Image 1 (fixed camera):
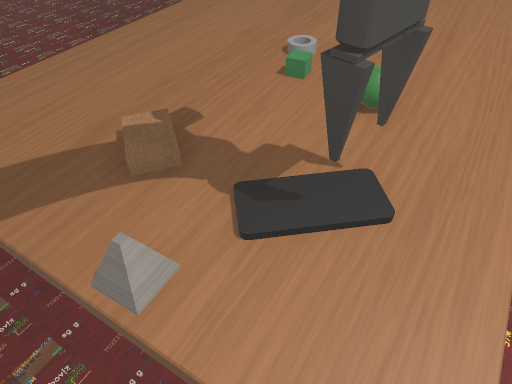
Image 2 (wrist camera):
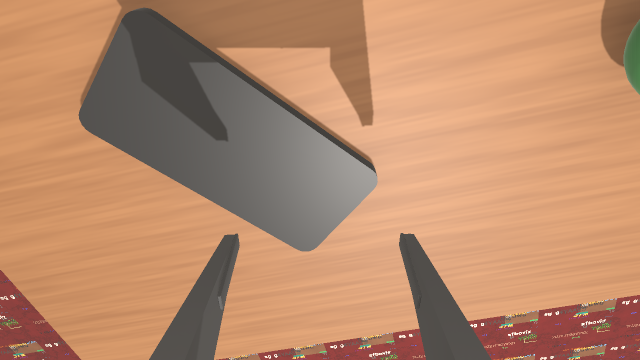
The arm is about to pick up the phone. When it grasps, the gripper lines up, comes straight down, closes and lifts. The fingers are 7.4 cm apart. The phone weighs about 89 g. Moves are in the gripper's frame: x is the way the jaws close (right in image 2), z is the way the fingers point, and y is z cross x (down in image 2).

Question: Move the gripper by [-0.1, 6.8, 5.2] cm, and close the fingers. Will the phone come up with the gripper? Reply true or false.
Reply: false

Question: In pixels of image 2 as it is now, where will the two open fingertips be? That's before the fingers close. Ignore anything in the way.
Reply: [262, 267] and [373, 267]

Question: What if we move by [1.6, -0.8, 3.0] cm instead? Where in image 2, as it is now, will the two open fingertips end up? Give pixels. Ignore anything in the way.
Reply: [277, 190] and [421, 189]

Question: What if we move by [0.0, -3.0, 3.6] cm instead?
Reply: [245, 146] and [392, 145]

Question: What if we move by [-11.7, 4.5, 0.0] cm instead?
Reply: [24, 307] and [166, 307]

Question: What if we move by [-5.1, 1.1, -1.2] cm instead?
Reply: [122, 277] and [287, 276]

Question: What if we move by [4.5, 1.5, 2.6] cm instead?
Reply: [334, 228] and [471, 228]

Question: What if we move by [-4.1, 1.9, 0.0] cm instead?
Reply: [157, 269] and [310, 268]

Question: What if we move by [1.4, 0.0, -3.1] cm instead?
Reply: [262, 289] and [449, 288]

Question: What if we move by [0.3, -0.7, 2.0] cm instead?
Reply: [251, 202] and [400, 201]
